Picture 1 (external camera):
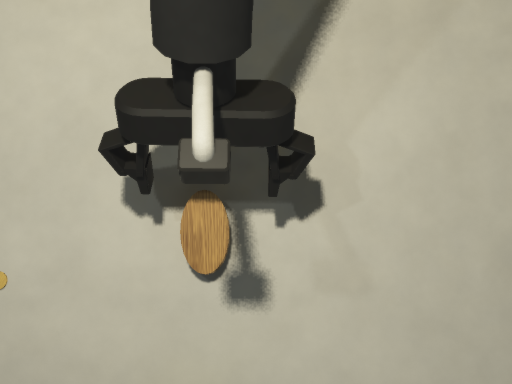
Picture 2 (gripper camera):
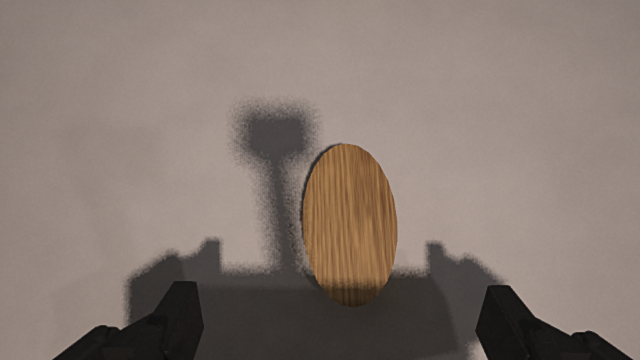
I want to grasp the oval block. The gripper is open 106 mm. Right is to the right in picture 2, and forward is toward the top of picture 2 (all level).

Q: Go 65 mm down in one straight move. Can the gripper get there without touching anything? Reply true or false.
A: false
